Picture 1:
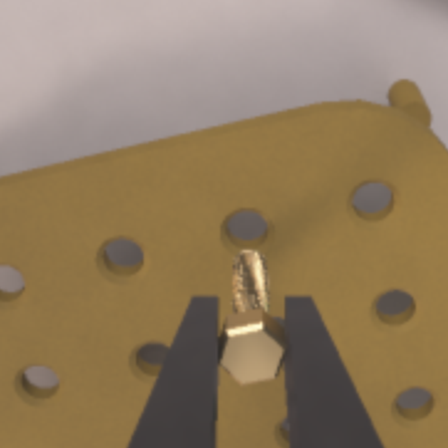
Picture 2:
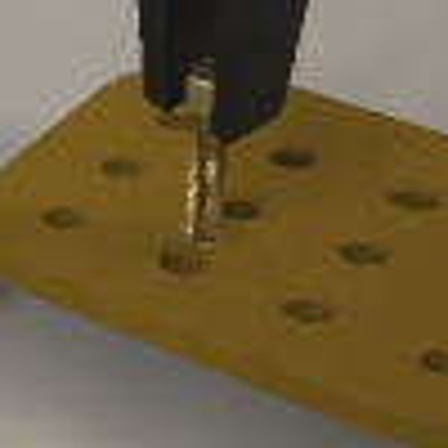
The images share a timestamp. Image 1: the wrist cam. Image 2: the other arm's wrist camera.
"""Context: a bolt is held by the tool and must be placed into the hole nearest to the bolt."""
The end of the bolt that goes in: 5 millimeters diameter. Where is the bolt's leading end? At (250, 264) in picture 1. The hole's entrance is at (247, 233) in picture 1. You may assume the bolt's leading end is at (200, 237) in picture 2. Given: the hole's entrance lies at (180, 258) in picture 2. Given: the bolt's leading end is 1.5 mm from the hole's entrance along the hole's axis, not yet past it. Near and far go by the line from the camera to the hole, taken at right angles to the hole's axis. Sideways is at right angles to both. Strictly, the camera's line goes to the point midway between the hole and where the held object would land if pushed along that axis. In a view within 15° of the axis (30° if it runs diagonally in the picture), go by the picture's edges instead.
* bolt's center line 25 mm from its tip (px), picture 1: (251, 346)
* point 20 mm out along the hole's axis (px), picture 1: (248, 296)
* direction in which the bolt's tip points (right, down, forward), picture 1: [0.00, -0.35, 0.94]
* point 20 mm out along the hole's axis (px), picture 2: (196, 138)
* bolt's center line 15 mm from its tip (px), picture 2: (210, 149)
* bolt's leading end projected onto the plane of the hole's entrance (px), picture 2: (199, 246)
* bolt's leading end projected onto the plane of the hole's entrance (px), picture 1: (249, 260)
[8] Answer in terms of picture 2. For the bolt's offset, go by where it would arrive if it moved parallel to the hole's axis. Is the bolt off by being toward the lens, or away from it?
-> Away from the lens, 3.6 mm.
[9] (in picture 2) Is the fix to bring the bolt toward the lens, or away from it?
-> Toward the lens, 3.6 mm.
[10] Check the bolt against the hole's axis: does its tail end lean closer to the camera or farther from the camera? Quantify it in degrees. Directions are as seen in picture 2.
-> closer, 1°
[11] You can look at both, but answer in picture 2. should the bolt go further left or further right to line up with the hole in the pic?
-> further left
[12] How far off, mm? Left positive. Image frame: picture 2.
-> -2.2 mm
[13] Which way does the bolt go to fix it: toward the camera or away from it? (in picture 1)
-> Toward the camera, 4.2 mm.
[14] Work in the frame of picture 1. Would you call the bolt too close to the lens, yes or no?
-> No
